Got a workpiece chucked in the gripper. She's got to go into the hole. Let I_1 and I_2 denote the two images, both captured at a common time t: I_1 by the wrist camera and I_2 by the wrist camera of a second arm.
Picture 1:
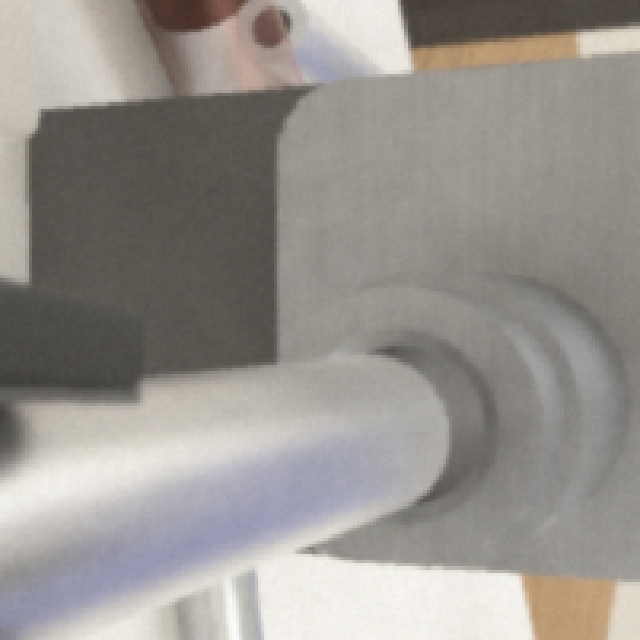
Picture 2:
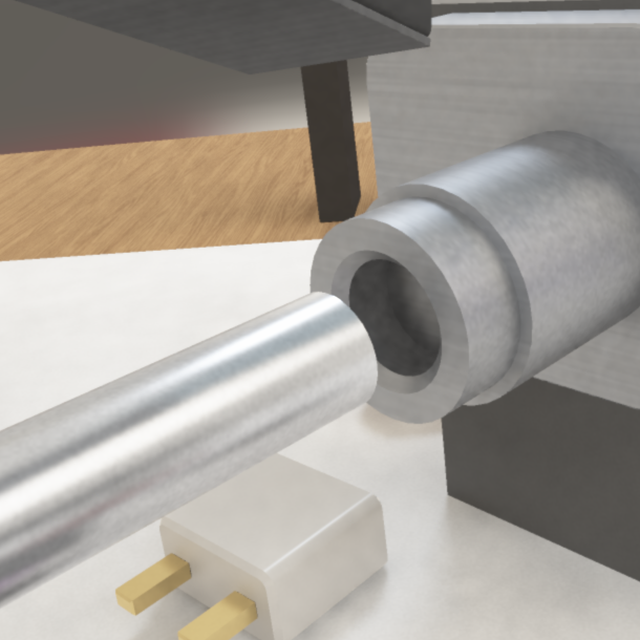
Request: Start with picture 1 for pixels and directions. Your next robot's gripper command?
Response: It's lined up and straight, so guide it straight in.
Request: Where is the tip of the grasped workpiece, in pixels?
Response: (369, 434)
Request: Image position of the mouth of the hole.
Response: (398, 426)
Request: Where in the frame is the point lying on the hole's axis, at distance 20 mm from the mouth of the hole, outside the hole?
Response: (343, 439)
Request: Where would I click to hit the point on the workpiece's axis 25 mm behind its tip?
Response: (291, 453)
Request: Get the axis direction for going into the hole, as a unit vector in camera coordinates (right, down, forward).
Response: [0.52, -0.03, 0.85]
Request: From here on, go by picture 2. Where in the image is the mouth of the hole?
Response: (383, 323)
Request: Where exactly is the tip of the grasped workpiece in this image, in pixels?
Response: (333, 350)
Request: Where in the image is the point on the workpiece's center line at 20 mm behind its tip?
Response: (221, 406)
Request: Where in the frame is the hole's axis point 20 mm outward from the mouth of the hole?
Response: (281, 373)
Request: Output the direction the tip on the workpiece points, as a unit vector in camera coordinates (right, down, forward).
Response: [0.73, -0.32, 0.60]
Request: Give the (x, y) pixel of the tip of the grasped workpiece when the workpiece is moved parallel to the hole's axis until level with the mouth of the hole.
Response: (384, 324)
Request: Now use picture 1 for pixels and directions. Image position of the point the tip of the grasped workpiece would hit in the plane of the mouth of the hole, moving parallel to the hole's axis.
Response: (396, 427)
